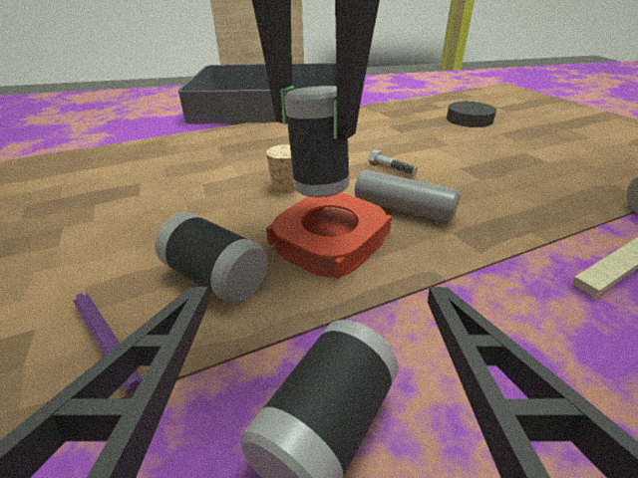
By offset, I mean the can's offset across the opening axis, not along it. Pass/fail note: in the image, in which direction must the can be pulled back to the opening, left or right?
Right
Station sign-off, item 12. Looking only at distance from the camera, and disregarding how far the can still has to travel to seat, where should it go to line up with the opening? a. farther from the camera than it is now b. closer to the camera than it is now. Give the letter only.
b
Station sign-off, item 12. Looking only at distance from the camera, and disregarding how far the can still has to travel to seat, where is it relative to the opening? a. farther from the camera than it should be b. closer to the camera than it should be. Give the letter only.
a
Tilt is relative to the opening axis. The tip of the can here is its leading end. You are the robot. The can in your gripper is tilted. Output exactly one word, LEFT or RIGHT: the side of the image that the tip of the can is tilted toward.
RIGHT
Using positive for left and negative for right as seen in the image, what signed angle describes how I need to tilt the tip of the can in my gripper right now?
3.4°
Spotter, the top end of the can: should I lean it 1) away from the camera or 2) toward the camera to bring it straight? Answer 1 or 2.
2
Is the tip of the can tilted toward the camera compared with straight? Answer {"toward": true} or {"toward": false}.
{"toward": true}
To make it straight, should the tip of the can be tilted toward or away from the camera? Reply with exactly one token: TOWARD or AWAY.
AWAY
